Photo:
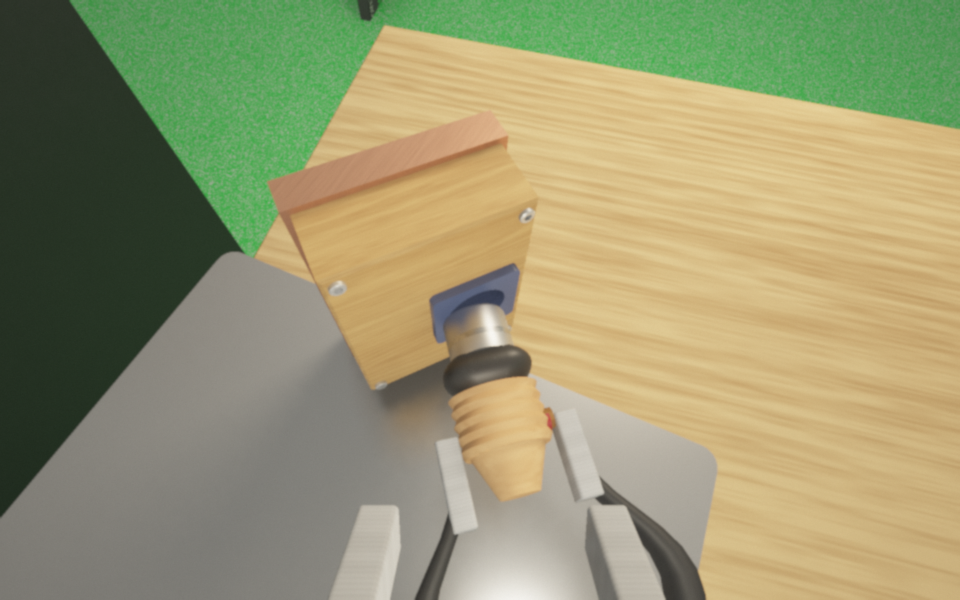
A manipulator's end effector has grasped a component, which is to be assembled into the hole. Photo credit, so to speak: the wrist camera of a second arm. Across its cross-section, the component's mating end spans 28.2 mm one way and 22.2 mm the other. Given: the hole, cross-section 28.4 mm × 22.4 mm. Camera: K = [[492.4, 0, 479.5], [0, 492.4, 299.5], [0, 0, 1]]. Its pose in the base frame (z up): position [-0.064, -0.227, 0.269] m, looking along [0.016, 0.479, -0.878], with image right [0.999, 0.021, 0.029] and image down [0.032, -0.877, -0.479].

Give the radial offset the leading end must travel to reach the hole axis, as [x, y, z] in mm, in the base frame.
[3.1, 1.6, 0.7]
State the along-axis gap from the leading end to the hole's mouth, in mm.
3.4 mm
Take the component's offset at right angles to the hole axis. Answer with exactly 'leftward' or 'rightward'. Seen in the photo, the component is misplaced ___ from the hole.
leftward
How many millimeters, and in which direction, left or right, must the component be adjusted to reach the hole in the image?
3.5 mm, right
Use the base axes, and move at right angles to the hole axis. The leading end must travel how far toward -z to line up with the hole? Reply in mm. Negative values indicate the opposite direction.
-0.7
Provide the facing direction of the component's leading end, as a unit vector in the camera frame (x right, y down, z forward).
[-0.24, -0.86, 0.46]
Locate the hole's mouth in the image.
(476, 309)
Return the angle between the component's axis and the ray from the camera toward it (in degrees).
65°
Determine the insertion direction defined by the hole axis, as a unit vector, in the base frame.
[-0.46, 0.89, 0.00]
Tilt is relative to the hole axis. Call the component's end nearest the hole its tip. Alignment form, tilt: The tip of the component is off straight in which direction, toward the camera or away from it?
The tip is off straight by 3° away from the camera.
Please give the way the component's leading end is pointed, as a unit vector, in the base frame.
[-0.26, 0.97, 0.00]
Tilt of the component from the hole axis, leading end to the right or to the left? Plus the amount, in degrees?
Right, 12°
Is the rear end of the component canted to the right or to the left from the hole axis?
Left
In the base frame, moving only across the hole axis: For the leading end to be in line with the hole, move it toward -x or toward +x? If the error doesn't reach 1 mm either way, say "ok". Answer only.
+x
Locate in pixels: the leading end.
(473, 318)
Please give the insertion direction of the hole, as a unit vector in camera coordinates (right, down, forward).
[-0.44, -0.79, 0.42]
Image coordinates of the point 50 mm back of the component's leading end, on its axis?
(502, 427)
